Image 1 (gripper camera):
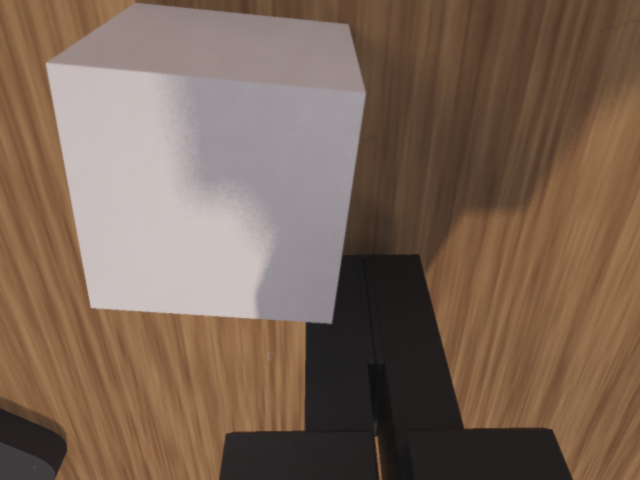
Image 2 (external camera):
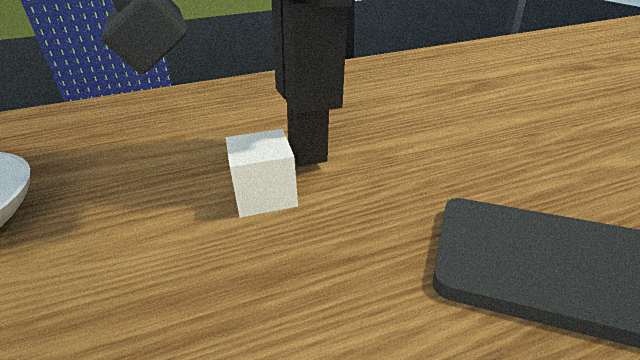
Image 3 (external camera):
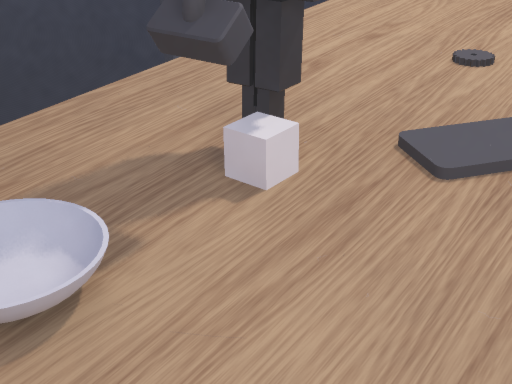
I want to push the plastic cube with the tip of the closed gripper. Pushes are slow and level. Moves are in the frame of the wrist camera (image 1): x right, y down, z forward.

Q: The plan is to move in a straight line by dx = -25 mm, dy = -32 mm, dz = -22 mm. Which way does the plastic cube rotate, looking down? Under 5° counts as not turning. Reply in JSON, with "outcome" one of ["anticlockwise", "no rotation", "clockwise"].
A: {"outcome": "anticlockwise"}

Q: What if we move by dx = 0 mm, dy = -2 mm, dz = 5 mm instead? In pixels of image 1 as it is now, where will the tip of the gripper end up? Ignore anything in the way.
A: (359, 281)

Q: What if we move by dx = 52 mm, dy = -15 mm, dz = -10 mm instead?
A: (612, 224)

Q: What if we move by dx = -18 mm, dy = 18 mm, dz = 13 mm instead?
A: (286, 357)
